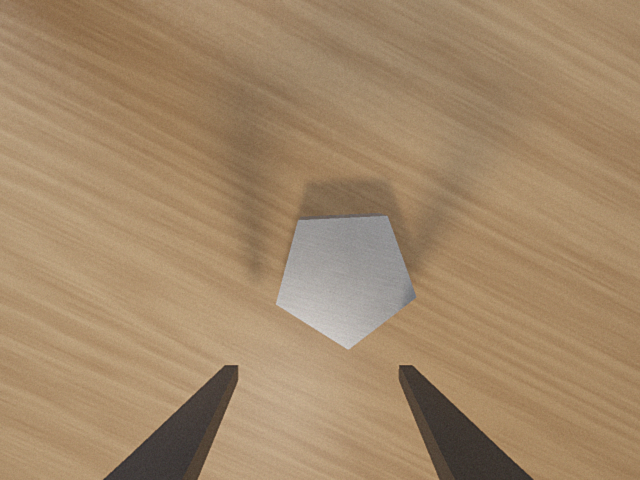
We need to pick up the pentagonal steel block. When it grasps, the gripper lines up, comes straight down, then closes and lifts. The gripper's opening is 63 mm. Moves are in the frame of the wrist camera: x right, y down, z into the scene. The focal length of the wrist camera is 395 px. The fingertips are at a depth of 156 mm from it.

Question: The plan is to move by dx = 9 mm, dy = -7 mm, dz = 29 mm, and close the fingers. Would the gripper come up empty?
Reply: Yes
